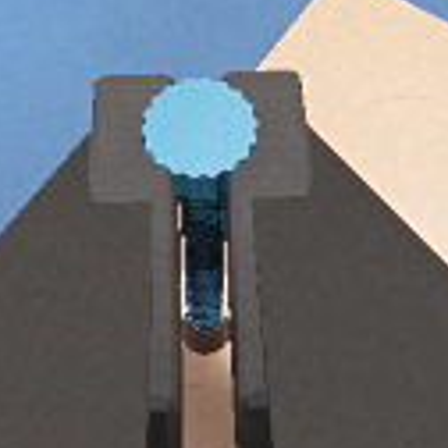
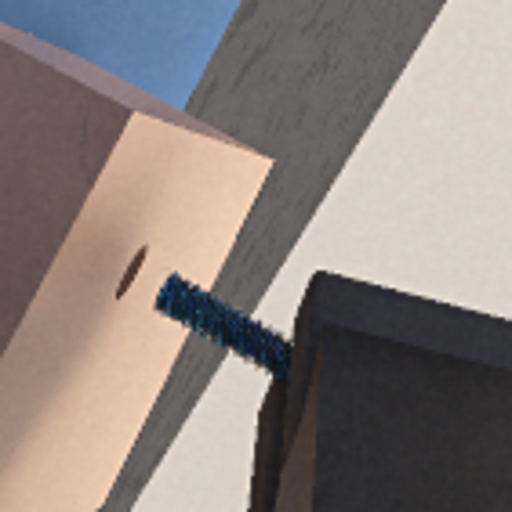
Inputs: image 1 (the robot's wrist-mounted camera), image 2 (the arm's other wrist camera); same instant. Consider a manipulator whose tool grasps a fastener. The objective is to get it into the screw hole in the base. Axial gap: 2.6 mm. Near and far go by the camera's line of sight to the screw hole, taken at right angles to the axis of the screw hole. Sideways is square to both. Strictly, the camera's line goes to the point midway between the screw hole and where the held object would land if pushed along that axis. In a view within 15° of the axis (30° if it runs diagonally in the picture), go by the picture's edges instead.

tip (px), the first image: (205,315)
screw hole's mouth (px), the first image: (205,329)
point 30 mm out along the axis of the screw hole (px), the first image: (201,123)
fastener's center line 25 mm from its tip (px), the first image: (200,145)
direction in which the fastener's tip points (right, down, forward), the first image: [0.02, 0.67, 0.74]
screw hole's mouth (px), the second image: (131,271)
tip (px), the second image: (163,290)
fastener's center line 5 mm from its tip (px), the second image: (225,325)
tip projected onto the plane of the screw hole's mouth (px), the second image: (131,272)
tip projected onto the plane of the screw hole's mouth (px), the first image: (205,329)
